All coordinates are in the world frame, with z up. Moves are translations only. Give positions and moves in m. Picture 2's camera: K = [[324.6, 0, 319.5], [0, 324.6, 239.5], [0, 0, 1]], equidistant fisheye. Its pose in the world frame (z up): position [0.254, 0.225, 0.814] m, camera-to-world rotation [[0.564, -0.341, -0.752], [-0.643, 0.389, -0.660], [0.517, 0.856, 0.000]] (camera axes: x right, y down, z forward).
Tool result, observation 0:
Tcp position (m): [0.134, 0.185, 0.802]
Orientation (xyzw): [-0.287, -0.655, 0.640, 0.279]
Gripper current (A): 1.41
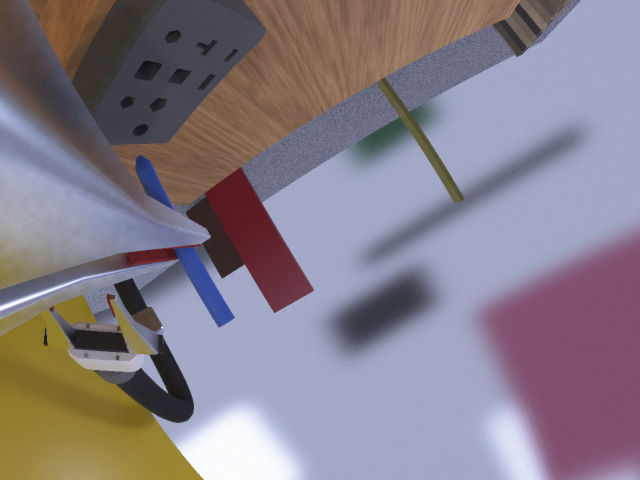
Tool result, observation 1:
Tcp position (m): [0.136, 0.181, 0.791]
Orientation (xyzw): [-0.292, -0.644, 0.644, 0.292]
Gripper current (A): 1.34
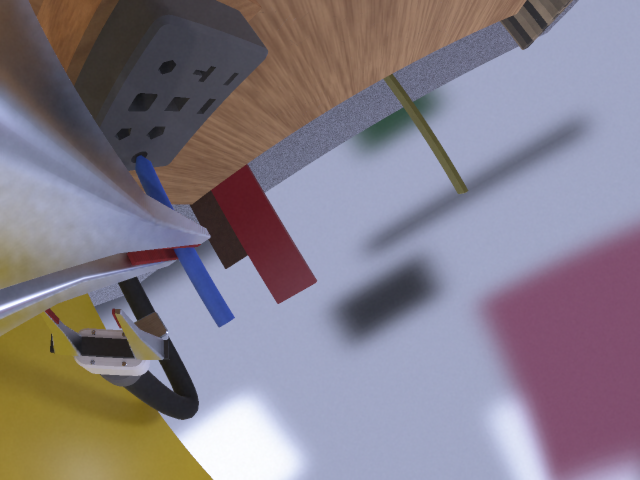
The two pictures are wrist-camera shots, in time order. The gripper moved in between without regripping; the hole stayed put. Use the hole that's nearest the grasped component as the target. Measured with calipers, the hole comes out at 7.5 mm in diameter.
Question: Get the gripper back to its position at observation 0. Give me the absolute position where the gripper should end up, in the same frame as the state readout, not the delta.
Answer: [0.134, 0.185, 0.802]
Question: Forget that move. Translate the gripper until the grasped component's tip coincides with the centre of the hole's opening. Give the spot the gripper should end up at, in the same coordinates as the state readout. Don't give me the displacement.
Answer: [0.136, 0.181, 0.791]
